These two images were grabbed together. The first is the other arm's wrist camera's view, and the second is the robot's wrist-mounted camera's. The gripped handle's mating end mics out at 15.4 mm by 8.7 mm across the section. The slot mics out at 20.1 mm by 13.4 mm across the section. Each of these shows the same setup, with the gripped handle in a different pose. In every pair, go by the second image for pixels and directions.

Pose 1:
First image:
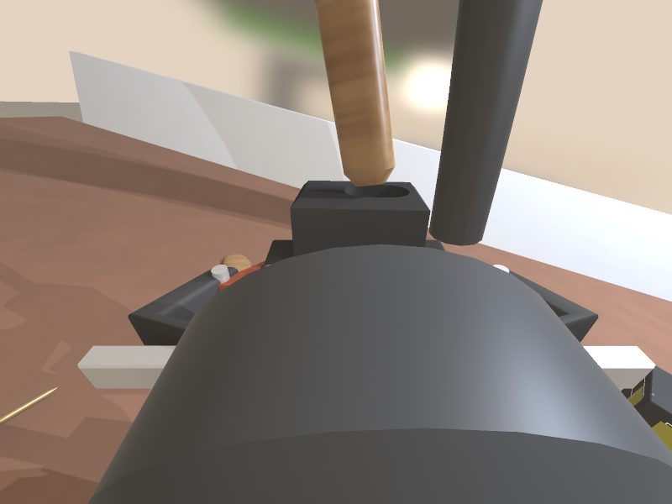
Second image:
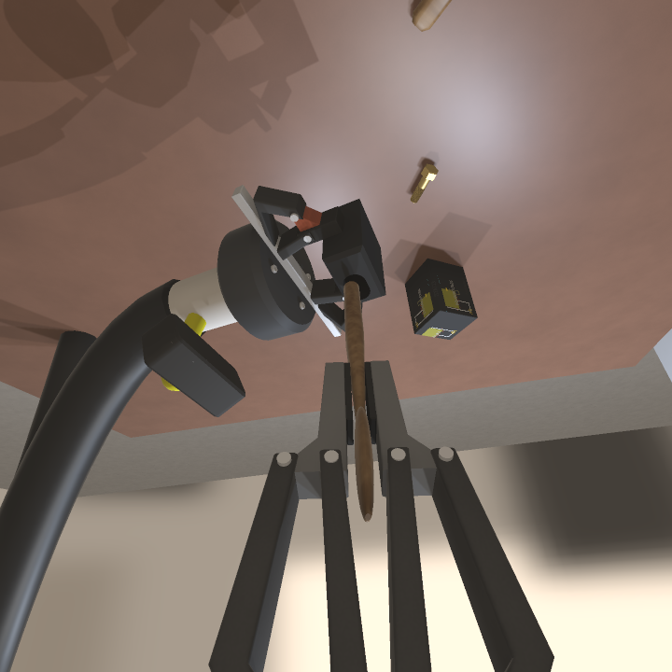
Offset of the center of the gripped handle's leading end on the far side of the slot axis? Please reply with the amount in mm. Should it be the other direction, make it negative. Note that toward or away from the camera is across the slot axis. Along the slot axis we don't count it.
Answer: -1

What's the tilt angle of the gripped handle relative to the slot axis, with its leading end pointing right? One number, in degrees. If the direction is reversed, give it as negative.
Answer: -1

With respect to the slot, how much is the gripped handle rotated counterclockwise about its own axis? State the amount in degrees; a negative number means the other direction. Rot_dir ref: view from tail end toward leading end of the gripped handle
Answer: -22
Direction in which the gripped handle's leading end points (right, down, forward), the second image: [-0.01, -0.58, 0.81]

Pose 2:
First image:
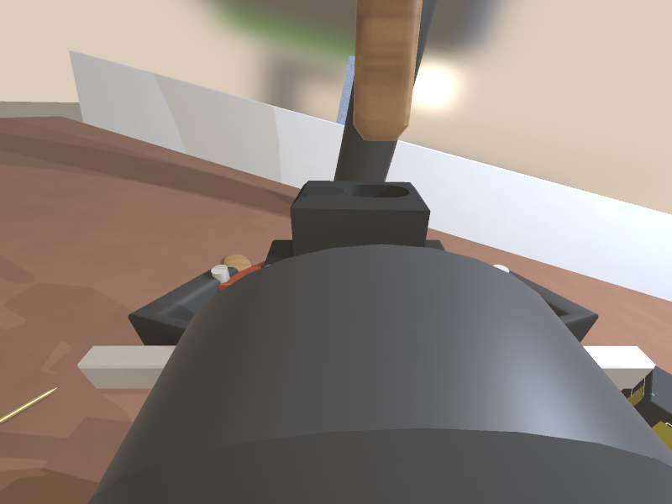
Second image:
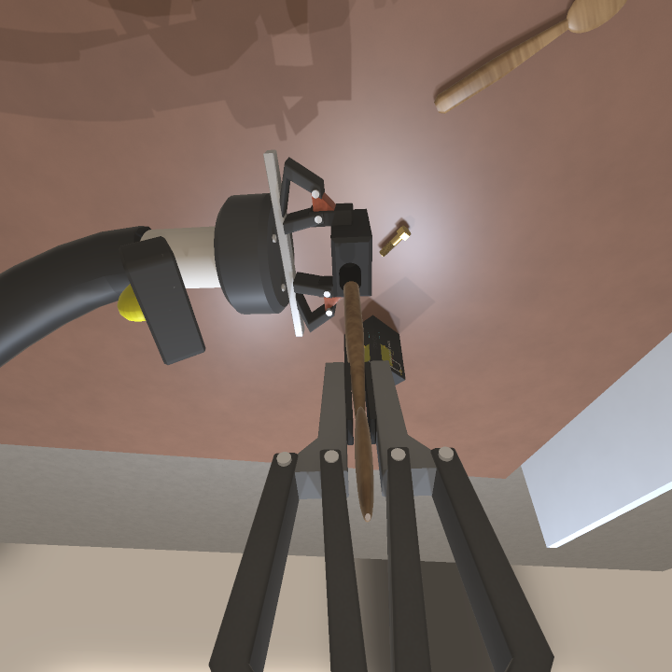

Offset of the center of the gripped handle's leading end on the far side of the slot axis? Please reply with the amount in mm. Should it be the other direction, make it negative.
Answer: 0

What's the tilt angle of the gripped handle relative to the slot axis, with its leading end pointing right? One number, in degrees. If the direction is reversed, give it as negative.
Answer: 0

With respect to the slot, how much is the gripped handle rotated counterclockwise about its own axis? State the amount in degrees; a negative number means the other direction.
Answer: 0
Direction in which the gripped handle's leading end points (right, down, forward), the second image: [-0.01, -0.58, 0.81]
